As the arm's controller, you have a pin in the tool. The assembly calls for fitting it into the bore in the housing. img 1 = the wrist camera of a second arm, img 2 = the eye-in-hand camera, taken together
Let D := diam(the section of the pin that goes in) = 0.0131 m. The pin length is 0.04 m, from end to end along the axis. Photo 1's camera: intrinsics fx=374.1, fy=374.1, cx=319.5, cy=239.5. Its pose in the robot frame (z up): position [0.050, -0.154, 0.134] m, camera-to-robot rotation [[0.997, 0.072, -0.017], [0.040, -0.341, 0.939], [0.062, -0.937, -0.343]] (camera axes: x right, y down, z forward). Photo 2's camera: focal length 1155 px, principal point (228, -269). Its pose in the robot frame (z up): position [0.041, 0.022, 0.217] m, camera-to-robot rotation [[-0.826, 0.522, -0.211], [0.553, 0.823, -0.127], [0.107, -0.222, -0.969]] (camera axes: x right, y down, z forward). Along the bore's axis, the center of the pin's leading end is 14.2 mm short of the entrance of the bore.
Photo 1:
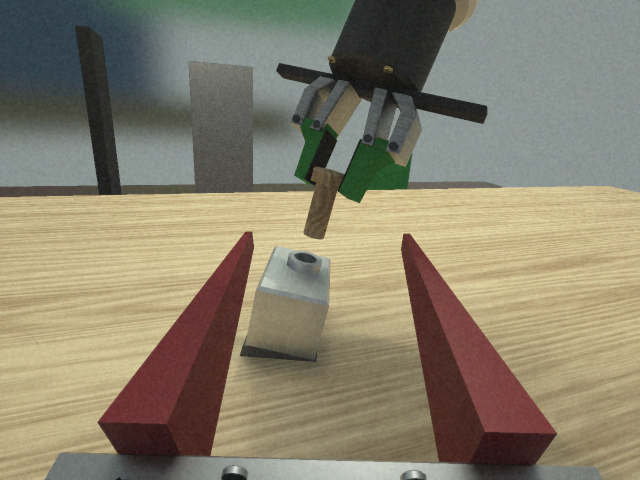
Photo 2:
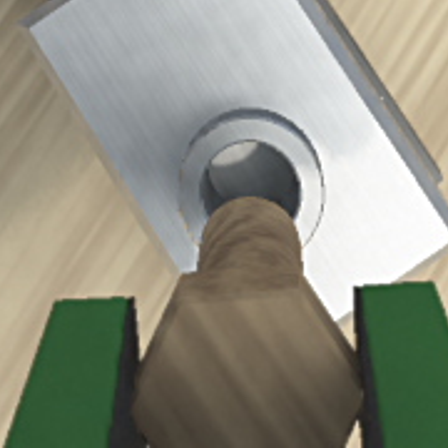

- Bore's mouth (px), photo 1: (305, 257)
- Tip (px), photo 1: (313, 235)
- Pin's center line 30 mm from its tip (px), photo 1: (326, 187)
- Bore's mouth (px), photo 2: (250, 193)
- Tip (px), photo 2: (250, 249)
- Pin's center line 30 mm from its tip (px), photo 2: (247, 358)
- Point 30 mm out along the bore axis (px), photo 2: (247, 262)
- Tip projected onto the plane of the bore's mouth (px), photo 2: (251, 217)
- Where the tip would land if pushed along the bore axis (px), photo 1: (308, 256)
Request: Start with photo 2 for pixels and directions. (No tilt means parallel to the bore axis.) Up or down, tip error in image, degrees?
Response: Up 3°
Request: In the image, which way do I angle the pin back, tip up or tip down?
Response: Tip down
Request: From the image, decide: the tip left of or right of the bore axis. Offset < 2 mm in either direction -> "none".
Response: none
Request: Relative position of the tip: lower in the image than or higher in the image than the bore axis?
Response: Lower
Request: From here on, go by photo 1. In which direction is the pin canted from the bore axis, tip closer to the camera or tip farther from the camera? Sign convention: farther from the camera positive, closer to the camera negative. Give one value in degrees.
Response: -3
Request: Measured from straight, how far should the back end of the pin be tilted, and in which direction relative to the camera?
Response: 3°, toward the camera
